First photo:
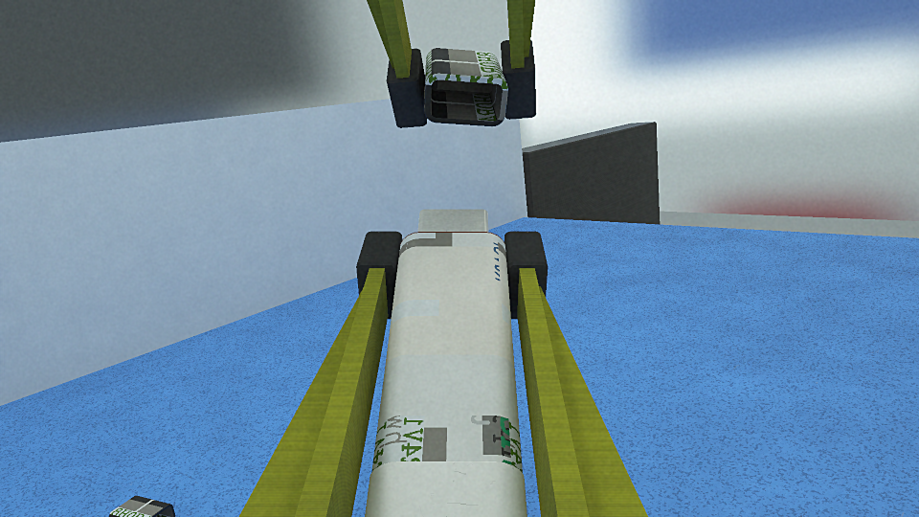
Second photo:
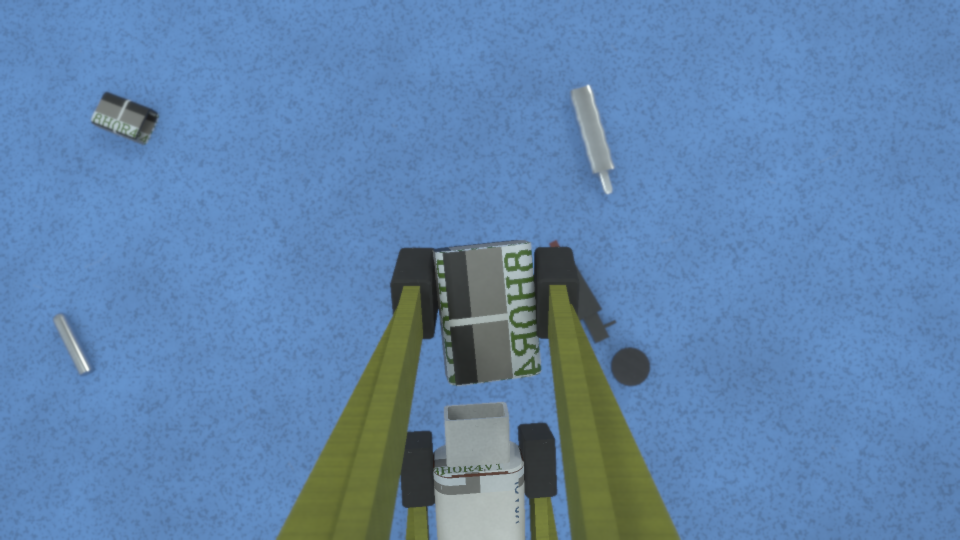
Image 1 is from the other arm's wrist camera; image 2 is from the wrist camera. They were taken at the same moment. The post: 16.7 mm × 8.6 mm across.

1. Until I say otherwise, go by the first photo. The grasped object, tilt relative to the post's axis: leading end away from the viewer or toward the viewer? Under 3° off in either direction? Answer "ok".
toward
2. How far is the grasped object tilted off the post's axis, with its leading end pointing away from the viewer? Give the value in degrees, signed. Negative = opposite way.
-9
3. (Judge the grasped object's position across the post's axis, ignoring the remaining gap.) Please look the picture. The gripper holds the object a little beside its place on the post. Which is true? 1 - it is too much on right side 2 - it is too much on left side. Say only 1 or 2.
1
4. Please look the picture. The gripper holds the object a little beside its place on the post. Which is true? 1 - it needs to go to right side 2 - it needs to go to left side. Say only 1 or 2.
2
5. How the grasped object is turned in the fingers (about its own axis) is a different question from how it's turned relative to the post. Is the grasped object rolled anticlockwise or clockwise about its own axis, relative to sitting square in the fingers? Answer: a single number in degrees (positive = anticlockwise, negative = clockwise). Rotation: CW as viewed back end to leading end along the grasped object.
10
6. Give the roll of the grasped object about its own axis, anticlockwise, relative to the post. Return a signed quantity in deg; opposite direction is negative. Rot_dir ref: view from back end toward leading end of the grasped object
5
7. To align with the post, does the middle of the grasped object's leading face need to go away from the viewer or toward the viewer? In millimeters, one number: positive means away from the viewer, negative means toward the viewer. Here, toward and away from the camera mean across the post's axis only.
22.6
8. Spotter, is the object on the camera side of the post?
Yes
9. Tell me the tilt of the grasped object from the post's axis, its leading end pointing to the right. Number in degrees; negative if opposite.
3
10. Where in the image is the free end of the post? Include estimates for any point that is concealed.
x=453, y=223
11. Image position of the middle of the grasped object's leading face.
x=466, y=100
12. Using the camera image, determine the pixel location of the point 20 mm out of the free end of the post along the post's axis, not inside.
x=455, y=180
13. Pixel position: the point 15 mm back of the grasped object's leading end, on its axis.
x=463, y=84
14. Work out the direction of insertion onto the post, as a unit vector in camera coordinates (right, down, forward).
[0.00, 0.63, -0.77]
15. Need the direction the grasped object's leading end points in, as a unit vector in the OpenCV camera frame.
[0.05, 0.50, -0.86]
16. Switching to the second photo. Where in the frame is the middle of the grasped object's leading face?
x=492, y=373
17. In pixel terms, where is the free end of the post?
x=475, y=411
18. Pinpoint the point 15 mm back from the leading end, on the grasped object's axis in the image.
x=486, y=307
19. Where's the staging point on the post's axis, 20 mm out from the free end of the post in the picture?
x=473, y=340
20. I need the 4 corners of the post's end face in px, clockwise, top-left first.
x=443, y=405, x=505, y=401, x=509, y=417, x=444, y=421
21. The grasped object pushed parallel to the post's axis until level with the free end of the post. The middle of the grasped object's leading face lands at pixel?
x=495, y=457
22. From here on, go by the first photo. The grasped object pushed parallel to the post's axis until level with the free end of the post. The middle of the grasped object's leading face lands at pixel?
x=466, y=142
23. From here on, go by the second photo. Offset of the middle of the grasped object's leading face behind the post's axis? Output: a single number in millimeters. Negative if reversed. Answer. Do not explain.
-22.4
